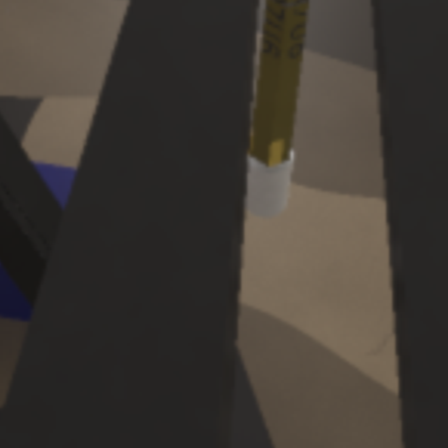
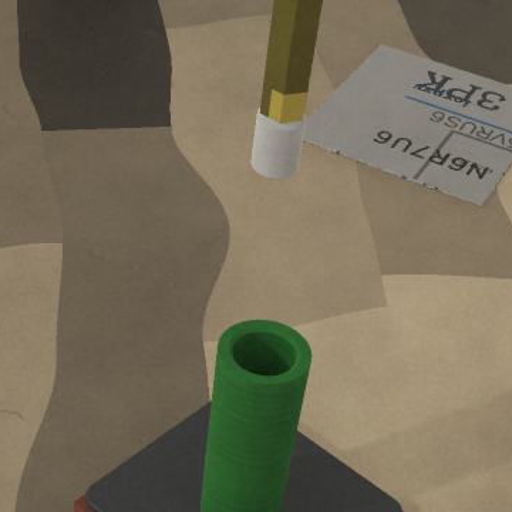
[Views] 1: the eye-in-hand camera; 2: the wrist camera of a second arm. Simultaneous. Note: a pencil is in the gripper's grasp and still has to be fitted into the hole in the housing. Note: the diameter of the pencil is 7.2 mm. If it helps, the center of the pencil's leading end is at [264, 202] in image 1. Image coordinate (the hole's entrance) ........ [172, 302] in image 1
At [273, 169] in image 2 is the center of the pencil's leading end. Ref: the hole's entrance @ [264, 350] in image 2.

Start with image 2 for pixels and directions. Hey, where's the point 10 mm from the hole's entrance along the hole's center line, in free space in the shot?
[272, 303]

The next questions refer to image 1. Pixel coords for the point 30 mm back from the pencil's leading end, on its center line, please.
[282, 39]

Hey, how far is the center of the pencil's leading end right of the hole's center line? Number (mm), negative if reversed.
11

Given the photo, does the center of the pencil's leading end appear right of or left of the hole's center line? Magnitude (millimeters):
right, 11 mm

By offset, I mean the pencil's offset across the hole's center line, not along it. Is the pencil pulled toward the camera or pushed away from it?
pulled

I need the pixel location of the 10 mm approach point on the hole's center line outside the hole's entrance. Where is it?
[180, 256]

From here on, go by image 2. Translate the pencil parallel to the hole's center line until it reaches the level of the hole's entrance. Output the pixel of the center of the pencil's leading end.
[254, 305]

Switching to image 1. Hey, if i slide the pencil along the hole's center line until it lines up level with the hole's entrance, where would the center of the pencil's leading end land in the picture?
[239, 330]

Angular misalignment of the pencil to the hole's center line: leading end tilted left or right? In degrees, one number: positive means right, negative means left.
3.5

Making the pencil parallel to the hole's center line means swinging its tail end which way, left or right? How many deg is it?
right, 3.5°

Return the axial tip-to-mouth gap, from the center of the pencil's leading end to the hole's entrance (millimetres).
27 mm

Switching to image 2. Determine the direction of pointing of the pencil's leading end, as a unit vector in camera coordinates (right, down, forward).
[-0.10, 0.64, 0.76]

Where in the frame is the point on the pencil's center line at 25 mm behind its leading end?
[297, 11]

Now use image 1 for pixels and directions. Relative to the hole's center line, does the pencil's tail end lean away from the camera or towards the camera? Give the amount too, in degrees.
away, 1.3°

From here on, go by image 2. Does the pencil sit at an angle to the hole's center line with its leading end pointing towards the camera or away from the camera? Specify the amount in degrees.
away, 3.7°

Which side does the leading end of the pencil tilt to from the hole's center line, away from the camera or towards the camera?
away
